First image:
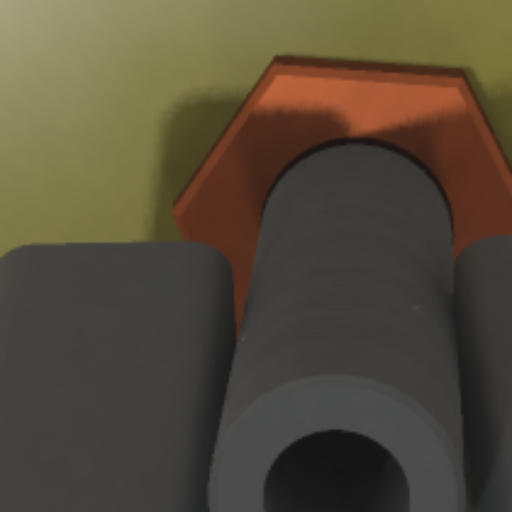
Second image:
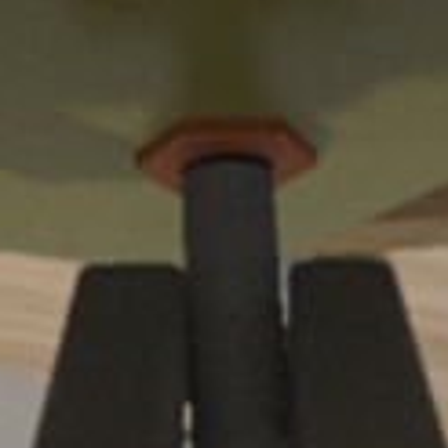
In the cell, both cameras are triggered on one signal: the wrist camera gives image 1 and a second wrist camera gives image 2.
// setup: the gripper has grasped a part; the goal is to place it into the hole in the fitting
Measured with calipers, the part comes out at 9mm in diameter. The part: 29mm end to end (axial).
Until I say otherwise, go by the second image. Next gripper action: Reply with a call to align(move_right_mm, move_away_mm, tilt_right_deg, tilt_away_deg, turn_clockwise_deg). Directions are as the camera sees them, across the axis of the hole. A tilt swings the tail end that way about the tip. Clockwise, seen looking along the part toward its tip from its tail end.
align(0.0, -0.1, 0, 0, 0)
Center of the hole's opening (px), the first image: (356, 230)
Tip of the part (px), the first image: (356, 236)
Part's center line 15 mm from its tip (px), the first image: (347, 352)
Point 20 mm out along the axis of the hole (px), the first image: (342, 389)
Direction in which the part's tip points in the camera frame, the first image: [0.04, -0.18, 0.98]
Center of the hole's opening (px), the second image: (226, 170)
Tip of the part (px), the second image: (227, 180)
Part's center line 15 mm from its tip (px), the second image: (235, 332)
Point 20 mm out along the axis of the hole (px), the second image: (238, 375)
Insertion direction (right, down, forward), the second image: [-0.06, -0.90, 0.43]
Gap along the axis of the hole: 1.1 mm
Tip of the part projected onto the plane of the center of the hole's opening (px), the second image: (226, 170)
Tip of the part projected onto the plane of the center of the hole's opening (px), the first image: (356, 229)
